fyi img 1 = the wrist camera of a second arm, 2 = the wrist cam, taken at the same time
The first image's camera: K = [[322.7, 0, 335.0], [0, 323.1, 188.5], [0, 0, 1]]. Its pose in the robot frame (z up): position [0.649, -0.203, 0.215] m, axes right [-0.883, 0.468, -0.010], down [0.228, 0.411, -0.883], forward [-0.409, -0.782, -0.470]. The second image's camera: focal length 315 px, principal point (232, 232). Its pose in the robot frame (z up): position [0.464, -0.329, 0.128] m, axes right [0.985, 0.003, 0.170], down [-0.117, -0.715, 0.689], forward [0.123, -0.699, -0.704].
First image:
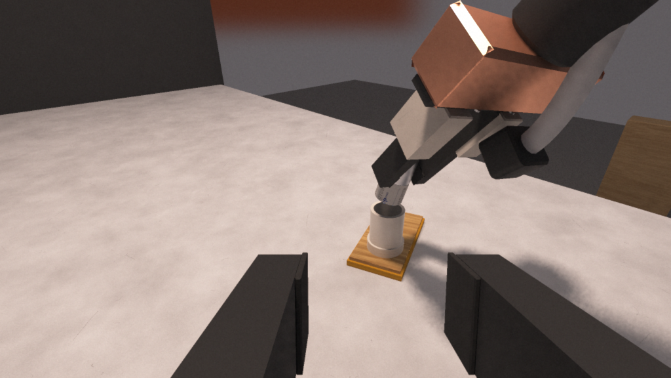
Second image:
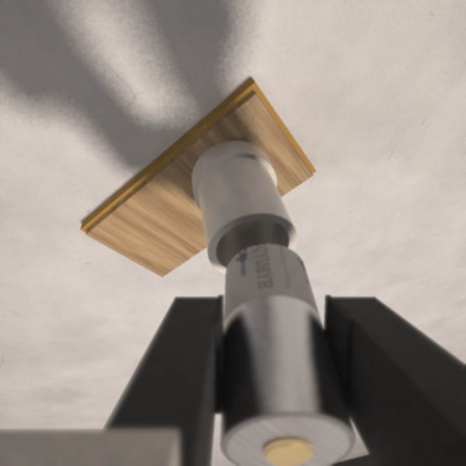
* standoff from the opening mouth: 13.2 mm
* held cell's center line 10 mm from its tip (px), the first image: (391, 188)
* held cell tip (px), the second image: (265, 275)
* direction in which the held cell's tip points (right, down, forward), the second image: [0.00, -0.55, 0.83]
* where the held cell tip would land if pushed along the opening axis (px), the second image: (256, 246)

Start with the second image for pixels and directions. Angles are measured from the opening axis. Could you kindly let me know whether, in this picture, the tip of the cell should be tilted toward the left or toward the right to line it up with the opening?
The tip should be tilted toward the left.

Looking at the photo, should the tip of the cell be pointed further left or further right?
It should be pointed further left.
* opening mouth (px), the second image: (253, 248)
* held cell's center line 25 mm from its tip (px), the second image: (273, 339)
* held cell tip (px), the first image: (388, 197)
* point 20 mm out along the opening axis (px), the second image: (266, 294)
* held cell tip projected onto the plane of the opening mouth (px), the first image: (387, 209)

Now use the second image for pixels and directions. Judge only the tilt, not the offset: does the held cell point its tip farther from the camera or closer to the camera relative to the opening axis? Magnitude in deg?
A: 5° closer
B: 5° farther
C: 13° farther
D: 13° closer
C

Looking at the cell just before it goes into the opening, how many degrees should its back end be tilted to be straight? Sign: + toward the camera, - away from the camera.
-13°
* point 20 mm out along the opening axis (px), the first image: (389, 190)
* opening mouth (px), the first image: (387, 208)
